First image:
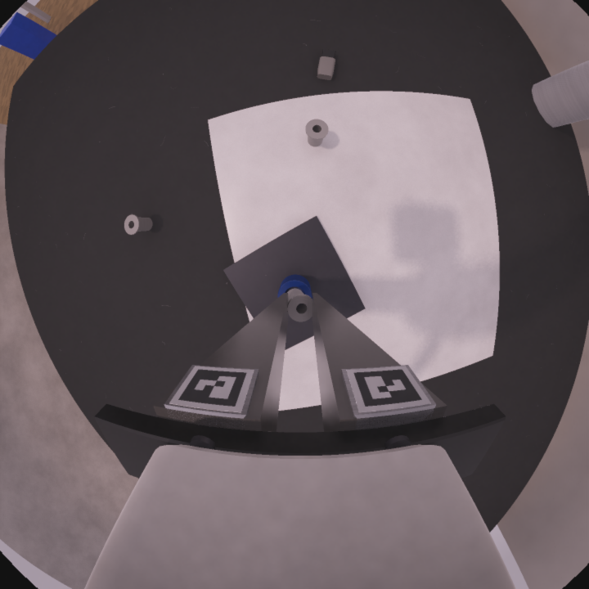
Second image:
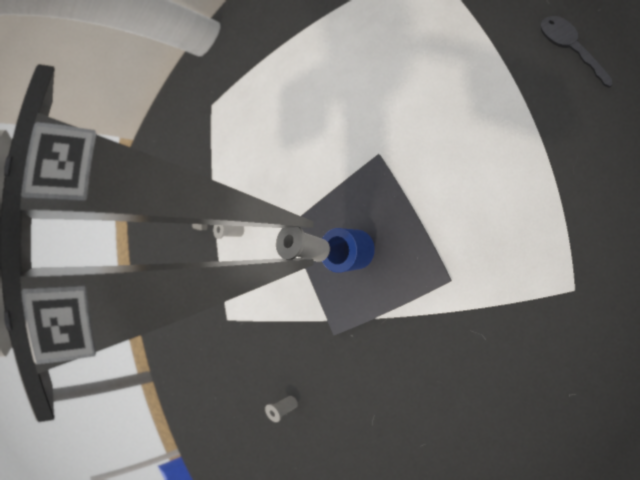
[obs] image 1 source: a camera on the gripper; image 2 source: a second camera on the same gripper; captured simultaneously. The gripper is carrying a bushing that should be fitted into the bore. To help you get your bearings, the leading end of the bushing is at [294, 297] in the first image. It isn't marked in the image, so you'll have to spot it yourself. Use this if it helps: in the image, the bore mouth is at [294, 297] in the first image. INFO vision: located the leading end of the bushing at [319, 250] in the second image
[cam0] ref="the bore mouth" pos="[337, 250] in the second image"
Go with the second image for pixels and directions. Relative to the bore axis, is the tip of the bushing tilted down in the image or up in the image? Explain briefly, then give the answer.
Tip at [319, 250]
20 mm back along its center line: [294, 242]
If it were straight, that would be at [293, 251]
The difference has a component of 8.1 px up in the image
At about 2.19 px/mm, that's 8.1 / 2.19 = 3.7 mm
Its rear end leans asin(3.7 / 20) = 11° that way, so its tip points down in the image
Answer: Down
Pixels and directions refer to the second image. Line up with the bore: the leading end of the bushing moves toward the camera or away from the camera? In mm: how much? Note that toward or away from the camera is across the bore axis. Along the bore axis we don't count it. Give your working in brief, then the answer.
The second image: tip at [319, 250], bore at [337, 250]
The first image: tip at [294, 297], bore at [294, 297]
Let g be the gap along the axis, d the offset away from the second image's camera, and s the offset downward in the second image
s ≈ -0.4 mm
In the second image it looks 8.8 mm out along the axis: 0.54 g + 0.84 d = 8.8
In the first image it looks 0.0 mm out along the axis: 0.27 g - 0.95 d + 0.12 s = 0.0
Solving: g = 11.4 mm, d = 3.2 mm
Answer: Toward, 3.2 mm
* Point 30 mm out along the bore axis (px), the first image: [293, 311]
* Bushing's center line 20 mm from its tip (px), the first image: [300, 306]
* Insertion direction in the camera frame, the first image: [0.00, -0.24, 0.97]
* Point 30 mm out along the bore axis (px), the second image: [300, 251]
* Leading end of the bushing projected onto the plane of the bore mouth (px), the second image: [332, 249]
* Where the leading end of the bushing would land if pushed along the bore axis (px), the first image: [295, 292]
